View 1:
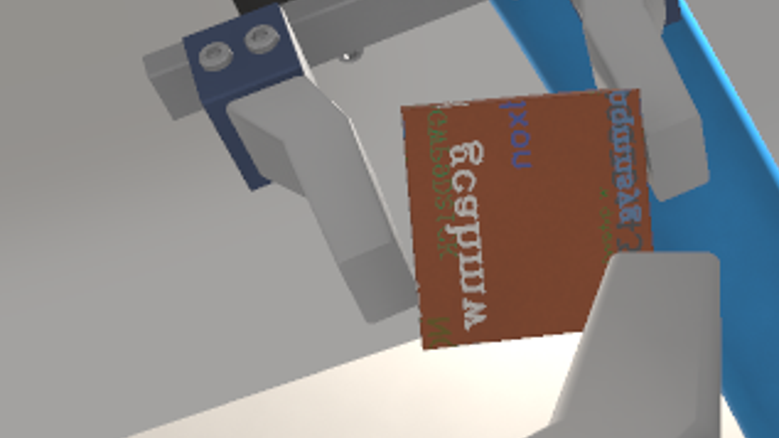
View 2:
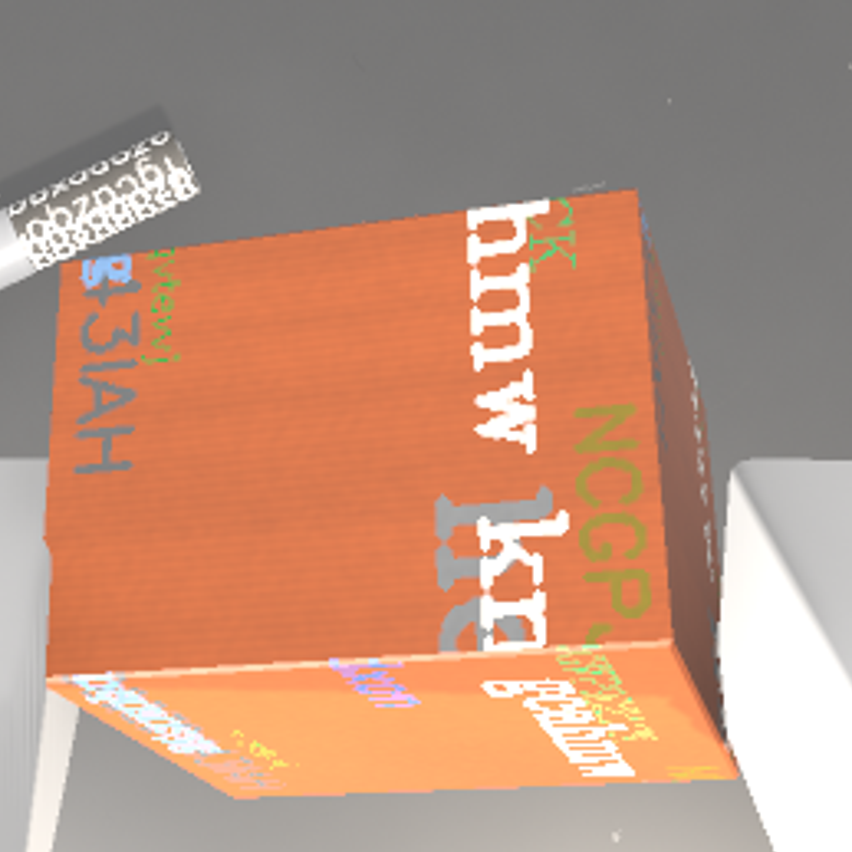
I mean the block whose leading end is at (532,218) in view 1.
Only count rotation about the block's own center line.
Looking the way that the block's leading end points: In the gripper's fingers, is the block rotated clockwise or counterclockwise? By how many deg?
17 deg counterclockwise
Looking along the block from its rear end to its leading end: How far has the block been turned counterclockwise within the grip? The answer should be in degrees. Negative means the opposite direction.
+17
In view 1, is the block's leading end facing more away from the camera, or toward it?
toward
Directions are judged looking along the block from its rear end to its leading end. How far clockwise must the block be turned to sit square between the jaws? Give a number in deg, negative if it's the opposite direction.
+17
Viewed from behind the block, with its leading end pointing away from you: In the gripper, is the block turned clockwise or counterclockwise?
counterclockwise
